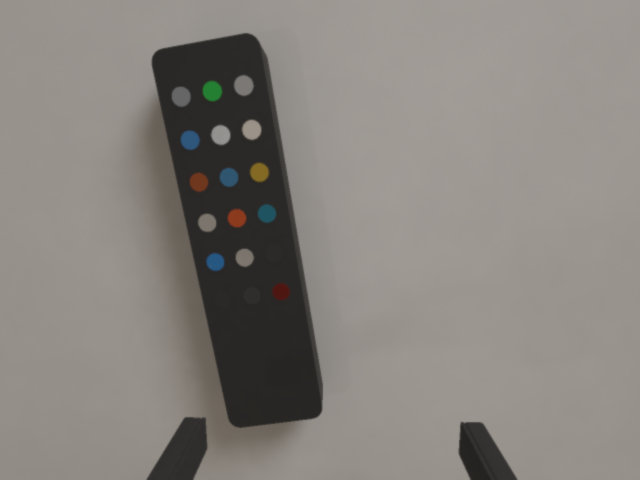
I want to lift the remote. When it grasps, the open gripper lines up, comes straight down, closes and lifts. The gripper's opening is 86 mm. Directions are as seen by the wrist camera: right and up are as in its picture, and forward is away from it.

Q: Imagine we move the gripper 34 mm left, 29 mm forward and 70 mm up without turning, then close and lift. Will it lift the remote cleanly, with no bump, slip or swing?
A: Yes
